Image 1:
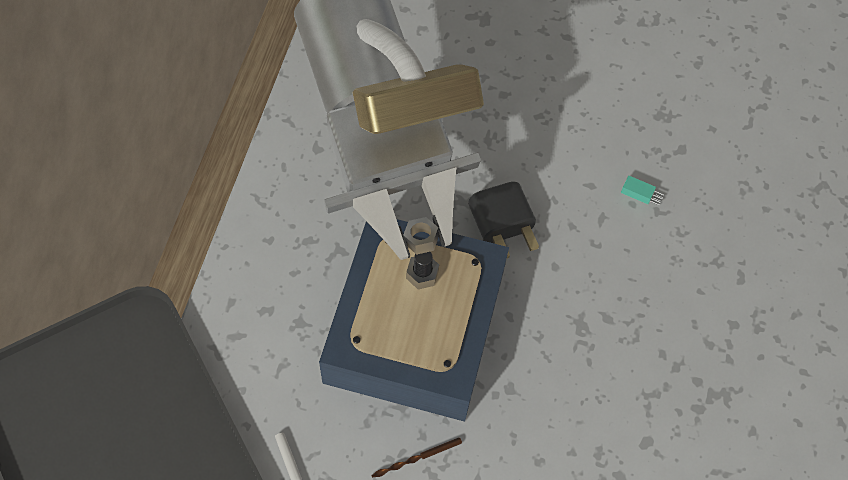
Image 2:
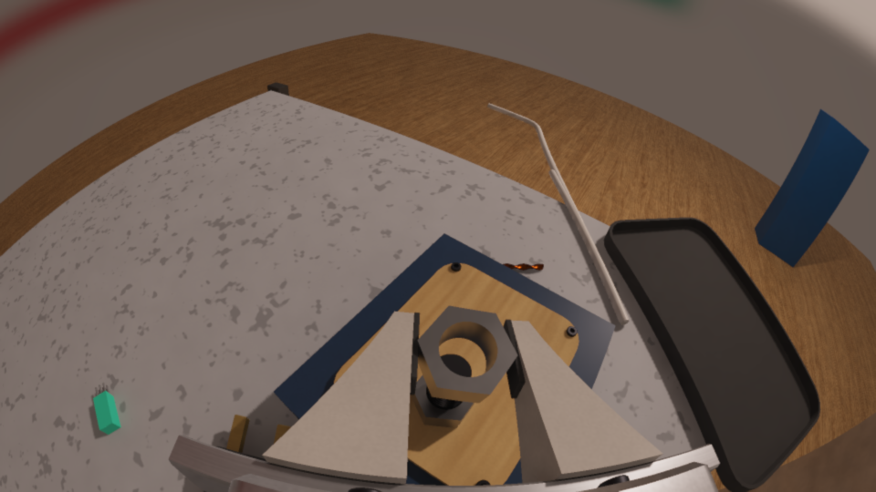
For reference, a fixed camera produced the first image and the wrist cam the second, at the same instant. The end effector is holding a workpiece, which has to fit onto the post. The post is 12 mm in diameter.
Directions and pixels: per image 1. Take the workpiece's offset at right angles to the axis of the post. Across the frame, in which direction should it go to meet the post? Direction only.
right

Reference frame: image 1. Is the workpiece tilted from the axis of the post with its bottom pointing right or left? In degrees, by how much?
5.4° right

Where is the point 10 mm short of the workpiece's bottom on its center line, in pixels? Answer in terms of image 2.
(468, 348)

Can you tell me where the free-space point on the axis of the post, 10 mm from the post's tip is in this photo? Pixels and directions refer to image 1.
(424, 249)

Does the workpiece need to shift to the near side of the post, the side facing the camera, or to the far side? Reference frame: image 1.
near

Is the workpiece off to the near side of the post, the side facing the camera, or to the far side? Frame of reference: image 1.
far

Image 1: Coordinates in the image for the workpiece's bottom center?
(421, 240)

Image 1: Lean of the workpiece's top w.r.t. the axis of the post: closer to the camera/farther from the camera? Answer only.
farther

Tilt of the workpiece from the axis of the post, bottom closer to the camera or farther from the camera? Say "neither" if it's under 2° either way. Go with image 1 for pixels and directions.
closer

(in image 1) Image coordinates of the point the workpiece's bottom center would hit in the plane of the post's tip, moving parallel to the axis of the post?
(421, 251)

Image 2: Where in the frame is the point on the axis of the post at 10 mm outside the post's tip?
(456, 355)

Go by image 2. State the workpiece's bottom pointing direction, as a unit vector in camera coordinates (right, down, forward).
[-0.12, 0.61, 0.78]

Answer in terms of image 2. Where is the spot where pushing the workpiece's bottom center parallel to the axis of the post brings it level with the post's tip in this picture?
(452, 384)

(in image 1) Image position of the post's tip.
(423, 256)

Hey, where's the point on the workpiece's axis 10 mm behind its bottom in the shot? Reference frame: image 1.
(420, 231)

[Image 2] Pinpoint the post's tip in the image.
(451, 370)

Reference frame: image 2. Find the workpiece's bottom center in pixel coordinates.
(460, 362)
